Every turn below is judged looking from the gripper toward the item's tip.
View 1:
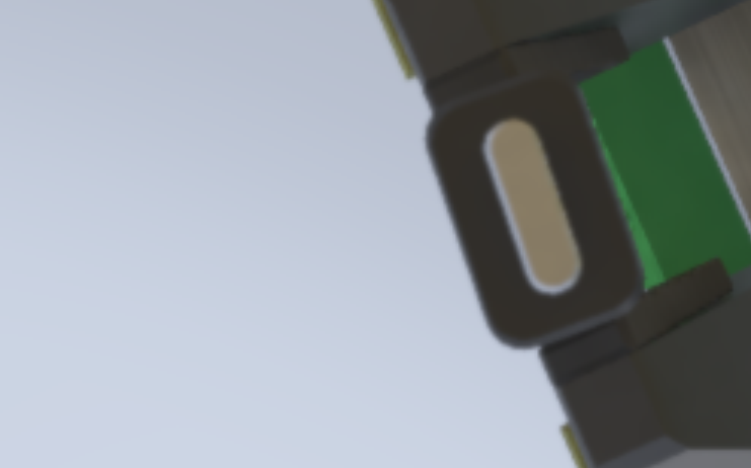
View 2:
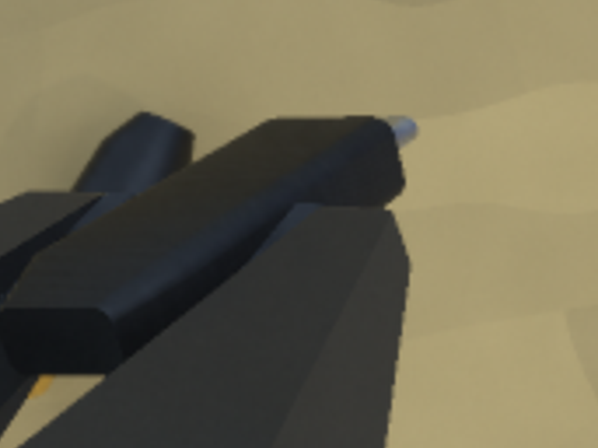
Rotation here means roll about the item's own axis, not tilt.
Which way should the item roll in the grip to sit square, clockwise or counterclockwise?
Clockwise

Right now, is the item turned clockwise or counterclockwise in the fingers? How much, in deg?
Counterclockwise, 5°
